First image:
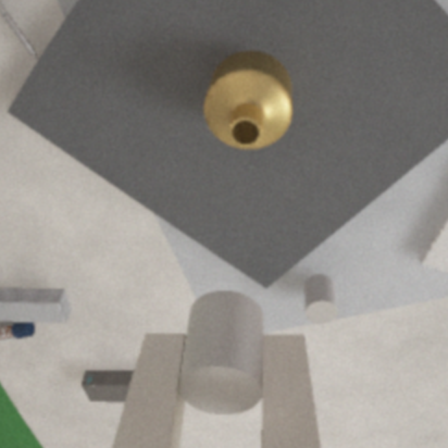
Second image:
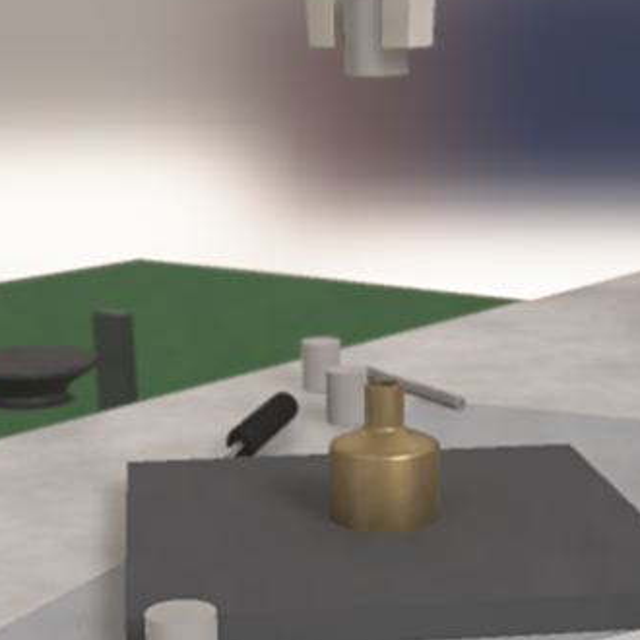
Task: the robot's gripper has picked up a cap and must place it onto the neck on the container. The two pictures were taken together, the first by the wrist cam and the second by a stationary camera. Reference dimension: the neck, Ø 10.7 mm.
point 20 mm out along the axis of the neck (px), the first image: (241, 163)
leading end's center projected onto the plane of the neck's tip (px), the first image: (245, 140)
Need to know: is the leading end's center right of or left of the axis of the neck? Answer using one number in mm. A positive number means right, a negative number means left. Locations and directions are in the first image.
0.4
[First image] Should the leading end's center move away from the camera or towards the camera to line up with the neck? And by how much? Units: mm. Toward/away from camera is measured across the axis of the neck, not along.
towards, 2.9 mm
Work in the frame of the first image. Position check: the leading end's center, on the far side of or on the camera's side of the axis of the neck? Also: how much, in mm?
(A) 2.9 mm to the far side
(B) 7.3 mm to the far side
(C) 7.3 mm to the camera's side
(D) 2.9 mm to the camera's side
A
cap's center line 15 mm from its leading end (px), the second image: (375, 9)
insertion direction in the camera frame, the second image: [0.01, 0.92, 0.39]
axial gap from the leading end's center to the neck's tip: 77.8 mm
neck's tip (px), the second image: (384, 383)
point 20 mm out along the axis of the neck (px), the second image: (384, 308)
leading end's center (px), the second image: (376, 74)
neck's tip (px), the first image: (245, 132)
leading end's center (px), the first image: (226, 316)
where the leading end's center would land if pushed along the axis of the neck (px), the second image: (377, 385)
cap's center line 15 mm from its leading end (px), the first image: (222, 373)
